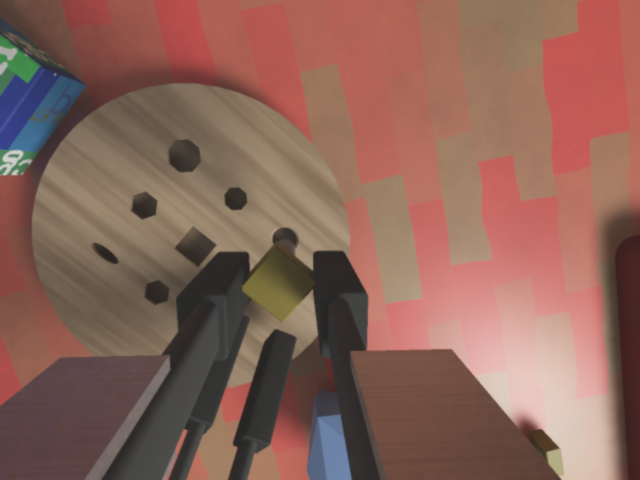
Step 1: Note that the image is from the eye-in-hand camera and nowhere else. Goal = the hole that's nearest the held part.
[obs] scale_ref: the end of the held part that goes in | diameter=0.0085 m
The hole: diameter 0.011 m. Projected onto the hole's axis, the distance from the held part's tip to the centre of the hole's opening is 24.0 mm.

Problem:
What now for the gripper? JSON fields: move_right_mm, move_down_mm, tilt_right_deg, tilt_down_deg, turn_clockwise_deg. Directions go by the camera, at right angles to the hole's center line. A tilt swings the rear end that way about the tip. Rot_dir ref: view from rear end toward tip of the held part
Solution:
{"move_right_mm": -0.8, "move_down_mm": 0.3, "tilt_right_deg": 0, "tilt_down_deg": 0, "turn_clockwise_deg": 0}
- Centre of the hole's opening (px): [284, 239]
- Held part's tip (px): [284, 250]
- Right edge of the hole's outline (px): [296, 239]
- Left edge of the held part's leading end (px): [273, 250]
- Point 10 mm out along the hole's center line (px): [283, 244]
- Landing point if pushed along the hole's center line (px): [286, 239]
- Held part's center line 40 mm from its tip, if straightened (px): [279, 279]
